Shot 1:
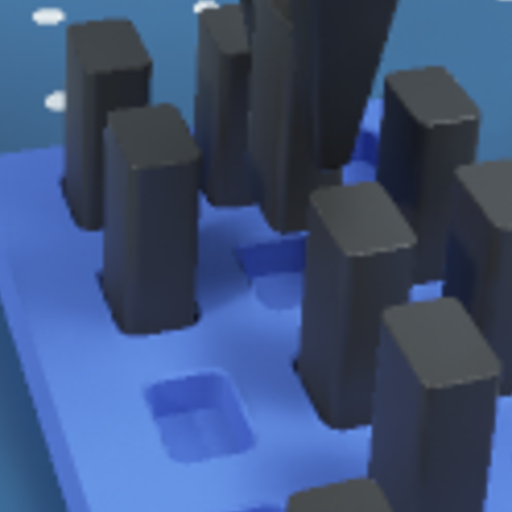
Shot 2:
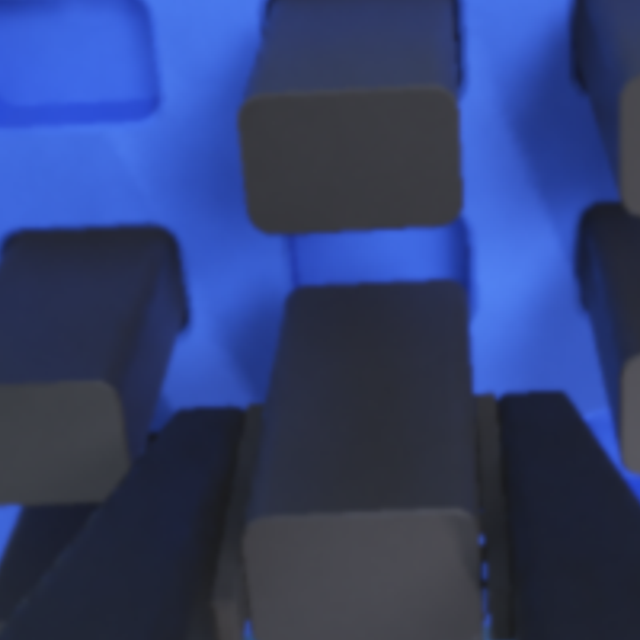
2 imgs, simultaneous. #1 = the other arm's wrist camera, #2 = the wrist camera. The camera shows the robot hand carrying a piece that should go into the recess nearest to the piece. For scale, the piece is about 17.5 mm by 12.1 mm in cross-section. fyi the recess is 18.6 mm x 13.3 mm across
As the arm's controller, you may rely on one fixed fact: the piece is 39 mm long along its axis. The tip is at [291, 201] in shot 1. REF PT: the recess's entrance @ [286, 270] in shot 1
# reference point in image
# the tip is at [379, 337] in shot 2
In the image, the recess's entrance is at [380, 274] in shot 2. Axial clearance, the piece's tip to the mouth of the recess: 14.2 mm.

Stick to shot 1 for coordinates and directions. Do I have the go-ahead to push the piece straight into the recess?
Yes. It's lined up and straight, so guide it straight in.
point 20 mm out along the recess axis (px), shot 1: [293, 172]
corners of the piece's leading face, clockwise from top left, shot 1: [241, 178], [307, 168], [343, 225], [274, 237]
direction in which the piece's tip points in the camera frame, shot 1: [-0.07, 0.93, 0.37]
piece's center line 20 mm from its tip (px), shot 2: [372, 447]
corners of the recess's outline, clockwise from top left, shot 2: [285, 220], [468, 211], [473, 327], [296, 336]
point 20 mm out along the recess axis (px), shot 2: [375, 366]
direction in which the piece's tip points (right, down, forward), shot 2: [0.00, -0.42, 0.91]
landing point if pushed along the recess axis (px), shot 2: [382, 274]
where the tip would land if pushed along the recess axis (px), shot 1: [286, 271]
